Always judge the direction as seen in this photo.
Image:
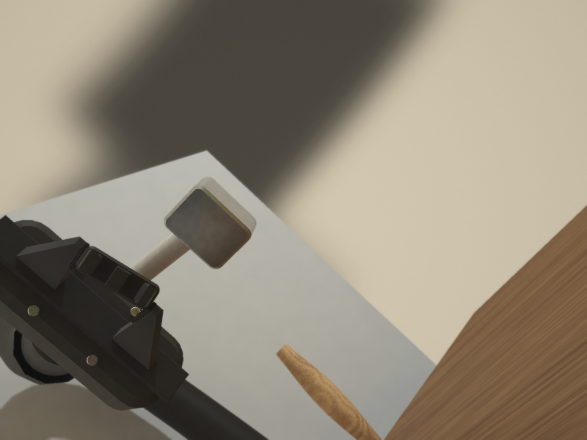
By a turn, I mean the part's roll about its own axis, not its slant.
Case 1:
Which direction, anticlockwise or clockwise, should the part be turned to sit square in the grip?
clockwise

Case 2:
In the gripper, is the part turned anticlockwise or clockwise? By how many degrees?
10 deg anticlockwise
